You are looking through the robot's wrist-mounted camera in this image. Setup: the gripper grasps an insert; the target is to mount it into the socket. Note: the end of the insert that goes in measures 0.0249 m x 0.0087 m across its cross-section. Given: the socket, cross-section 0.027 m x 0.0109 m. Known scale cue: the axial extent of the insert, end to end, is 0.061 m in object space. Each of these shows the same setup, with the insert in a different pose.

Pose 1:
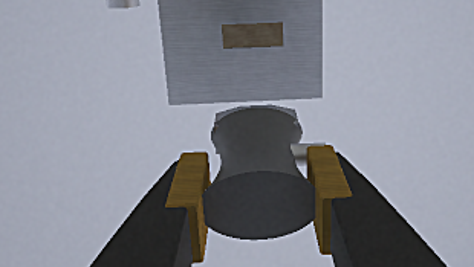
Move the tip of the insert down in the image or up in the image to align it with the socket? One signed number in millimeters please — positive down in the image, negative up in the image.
-15

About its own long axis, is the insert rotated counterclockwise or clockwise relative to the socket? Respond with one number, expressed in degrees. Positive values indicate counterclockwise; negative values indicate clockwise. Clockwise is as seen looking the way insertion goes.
0

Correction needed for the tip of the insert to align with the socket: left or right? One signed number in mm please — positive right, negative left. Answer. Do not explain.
0

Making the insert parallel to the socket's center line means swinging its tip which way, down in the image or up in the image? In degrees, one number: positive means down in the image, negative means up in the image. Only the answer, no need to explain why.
0

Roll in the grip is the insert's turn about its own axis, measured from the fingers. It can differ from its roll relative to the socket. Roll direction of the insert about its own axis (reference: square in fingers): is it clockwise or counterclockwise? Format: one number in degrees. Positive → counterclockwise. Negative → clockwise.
0

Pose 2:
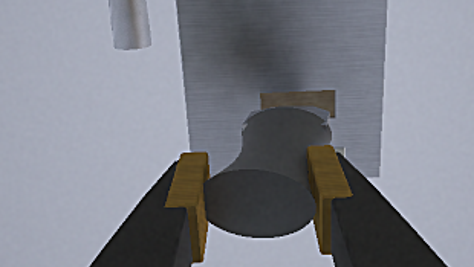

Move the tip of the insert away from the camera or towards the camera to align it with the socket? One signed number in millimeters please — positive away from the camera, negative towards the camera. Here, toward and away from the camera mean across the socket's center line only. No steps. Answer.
2

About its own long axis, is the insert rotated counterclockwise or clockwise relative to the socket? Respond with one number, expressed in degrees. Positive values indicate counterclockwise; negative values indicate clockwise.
2

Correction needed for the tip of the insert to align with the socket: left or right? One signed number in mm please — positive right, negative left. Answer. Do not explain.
1

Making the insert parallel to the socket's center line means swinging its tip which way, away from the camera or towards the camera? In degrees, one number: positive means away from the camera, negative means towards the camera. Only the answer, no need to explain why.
-4

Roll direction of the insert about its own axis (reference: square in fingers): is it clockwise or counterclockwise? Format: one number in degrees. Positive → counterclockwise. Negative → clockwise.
2

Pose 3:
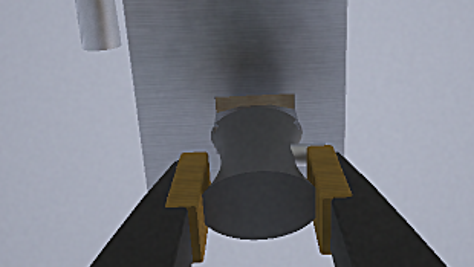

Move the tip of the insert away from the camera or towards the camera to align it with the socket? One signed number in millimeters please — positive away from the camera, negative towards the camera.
0

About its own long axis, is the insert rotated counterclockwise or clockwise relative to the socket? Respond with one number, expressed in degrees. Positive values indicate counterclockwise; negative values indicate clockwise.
0

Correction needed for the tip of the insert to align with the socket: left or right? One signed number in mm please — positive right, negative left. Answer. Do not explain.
0

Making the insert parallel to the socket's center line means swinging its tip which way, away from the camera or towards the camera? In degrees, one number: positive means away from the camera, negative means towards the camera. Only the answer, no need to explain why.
0

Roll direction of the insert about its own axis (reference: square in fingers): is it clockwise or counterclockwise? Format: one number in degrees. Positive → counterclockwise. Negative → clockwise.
0

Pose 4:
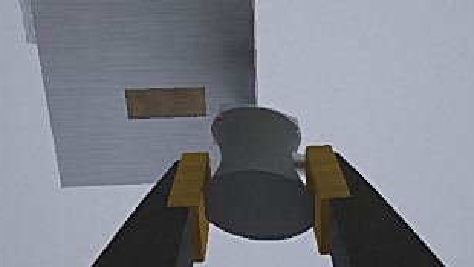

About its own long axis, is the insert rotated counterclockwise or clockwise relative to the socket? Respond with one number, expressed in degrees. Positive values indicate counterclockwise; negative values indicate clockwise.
-13

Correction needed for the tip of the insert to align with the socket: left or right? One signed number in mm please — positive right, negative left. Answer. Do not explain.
-30

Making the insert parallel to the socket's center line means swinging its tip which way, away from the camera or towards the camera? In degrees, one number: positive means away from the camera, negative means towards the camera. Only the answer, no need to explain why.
0

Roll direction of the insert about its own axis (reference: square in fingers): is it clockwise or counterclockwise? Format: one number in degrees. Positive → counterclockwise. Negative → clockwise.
-14

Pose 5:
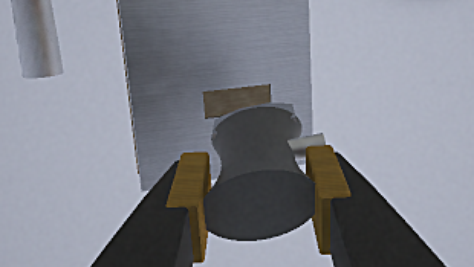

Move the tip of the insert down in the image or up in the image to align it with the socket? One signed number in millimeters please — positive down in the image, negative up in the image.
2

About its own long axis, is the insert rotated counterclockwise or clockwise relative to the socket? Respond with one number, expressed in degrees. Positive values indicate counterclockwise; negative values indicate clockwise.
9

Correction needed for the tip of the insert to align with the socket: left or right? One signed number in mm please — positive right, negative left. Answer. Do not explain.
0

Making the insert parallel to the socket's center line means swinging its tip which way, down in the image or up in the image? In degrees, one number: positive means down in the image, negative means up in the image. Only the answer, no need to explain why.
6

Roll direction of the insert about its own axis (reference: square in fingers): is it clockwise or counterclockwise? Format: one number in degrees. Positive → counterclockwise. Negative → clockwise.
9

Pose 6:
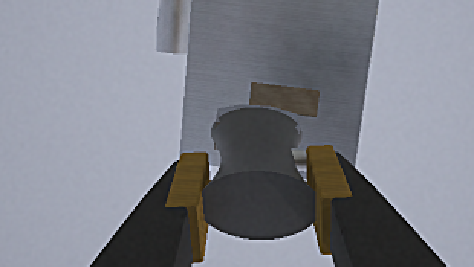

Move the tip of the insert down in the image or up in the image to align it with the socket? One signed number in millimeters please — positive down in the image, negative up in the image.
1

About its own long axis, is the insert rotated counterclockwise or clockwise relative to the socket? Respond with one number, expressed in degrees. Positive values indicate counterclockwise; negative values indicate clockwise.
0

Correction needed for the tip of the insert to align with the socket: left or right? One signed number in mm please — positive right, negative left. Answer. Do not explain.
7

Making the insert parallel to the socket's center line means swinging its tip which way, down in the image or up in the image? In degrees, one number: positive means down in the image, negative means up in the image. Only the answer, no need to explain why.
9

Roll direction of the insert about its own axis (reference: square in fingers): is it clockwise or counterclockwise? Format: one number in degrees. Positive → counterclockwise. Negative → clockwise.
-7

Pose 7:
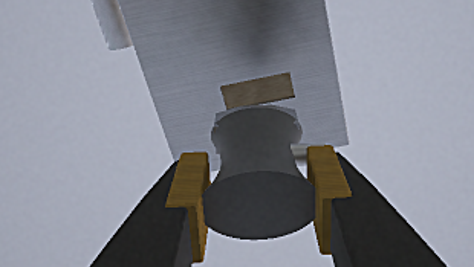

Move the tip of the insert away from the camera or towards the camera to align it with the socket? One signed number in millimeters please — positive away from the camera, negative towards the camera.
2

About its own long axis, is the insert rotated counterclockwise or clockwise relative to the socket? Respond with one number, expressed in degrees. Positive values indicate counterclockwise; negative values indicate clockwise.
-10

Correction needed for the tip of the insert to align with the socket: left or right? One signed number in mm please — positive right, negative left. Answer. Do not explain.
0

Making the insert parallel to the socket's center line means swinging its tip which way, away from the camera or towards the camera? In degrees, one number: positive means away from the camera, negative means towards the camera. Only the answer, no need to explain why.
-6

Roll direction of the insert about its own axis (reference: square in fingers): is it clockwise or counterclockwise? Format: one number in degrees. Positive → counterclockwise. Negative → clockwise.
0

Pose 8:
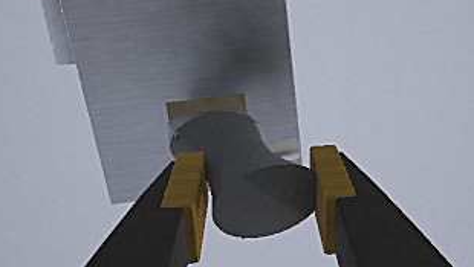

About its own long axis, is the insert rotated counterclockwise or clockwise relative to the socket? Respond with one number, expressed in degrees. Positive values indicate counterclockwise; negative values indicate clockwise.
-7

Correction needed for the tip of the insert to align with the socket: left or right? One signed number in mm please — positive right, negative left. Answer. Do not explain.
3

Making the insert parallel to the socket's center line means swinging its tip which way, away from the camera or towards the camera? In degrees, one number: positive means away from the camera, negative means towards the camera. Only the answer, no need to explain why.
-8

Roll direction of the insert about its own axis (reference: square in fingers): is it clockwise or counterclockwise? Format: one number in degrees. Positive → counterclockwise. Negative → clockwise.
-2
